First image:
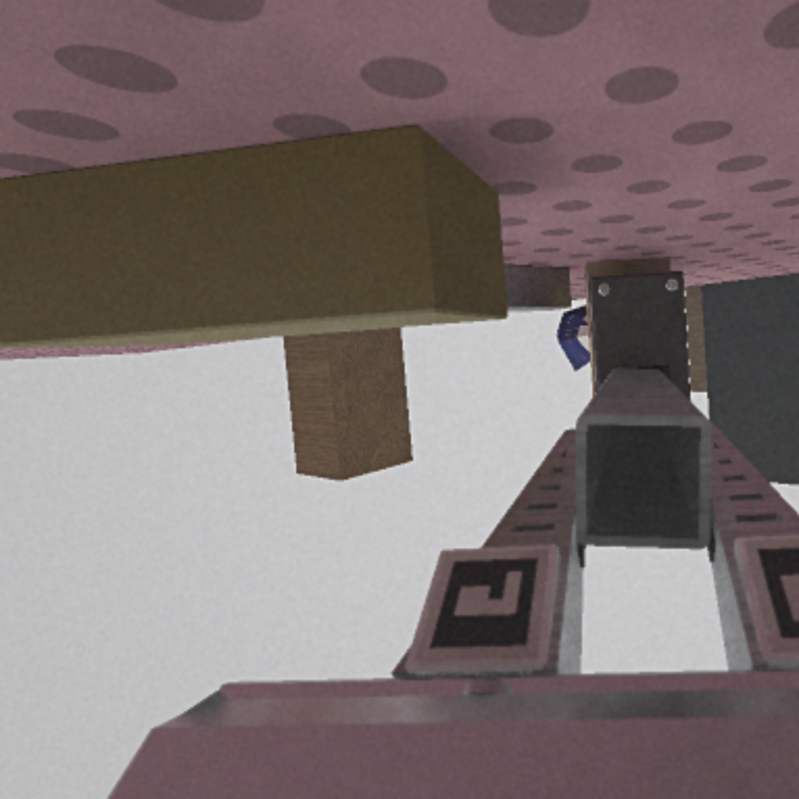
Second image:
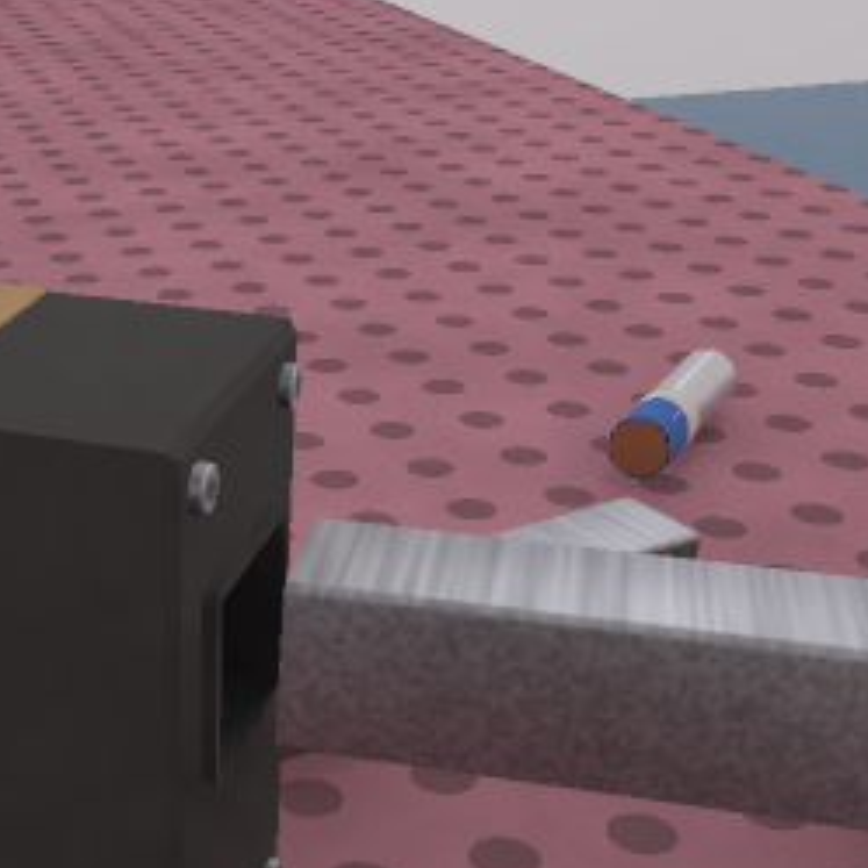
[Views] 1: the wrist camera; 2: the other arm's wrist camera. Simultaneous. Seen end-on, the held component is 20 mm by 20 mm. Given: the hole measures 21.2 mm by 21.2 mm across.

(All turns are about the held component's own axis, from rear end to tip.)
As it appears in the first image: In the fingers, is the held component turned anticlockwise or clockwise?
Clockwise
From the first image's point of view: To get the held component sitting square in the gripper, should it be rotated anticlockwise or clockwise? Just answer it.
Anticlockwise
